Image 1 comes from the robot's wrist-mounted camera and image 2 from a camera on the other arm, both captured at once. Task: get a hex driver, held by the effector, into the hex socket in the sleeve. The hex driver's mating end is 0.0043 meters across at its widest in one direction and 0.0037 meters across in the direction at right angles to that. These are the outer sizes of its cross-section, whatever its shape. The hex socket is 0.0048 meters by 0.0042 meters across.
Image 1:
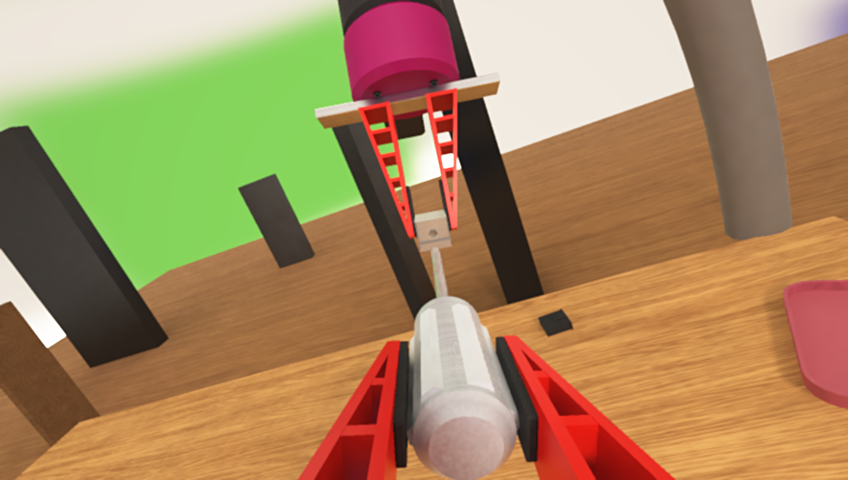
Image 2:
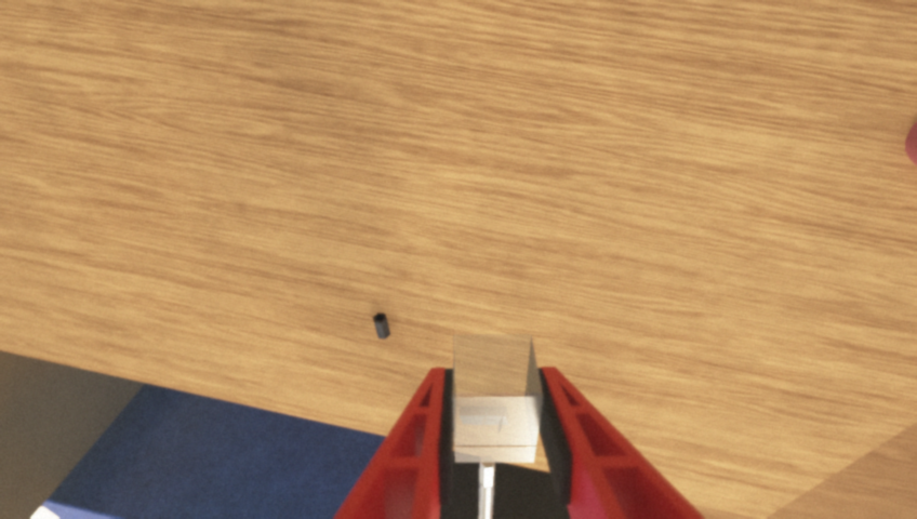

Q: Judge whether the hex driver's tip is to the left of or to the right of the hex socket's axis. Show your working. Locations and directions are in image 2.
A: Tip at x=487, y=461, hex socket at x=492, y=428
Gap along the axis ≈ 21.0 mm
Pushed straight in, it lands at x=489, y=415
Its miss has a component of 3.3 px to the left
Scale that way ≈ 4.06 px/mm
Offset = 3.3 / 4.06 = 0.8 mm
Final answer: Left

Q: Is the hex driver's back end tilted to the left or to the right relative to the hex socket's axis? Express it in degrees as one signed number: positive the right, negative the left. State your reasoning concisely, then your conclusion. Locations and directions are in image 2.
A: Tip at x=487, y=461
30 mm back along its center line: x=485, y=513
If it were straight, that would be at x=485, y=513
The difference has a component of 0.0 px to the left
At about 3.16 px/mm, that's 0.0 / 3.16 = 0.0 mm
Its back end leans asin(0.0 / 30) = 0° that way
Final answer: 0

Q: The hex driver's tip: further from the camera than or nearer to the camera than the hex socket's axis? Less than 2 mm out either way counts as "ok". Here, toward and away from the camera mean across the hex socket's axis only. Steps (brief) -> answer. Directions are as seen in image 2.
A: Image 2: tip at x=487, y=461, hex socket at x=492, y=428
Image 1: tip at x=435, y=251, hex socket at x=433, y=234
Let g be the gap along the axis, d the offset away from image 2's camera, and s the offset to the right in image 2
s ≈ -0.8 mm
In image 2 it looks 8.6 mm out along the axis: 0.55 g - 0.84 d - 0.01 s = 8.6
In image 1 it looks 8.3 mm out along the axis: 0.23 g + 0.97 d - 0.12 s = 8.3
Solving: g = 21.0 mm, d = 3.5 mm
Final answer: Further
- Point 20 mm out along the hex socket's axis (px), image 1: x=434, y=243
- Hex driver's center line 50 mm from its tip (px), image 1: x=440, y=286
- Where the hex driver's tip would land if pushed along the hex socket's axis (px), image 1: x=433, y=240
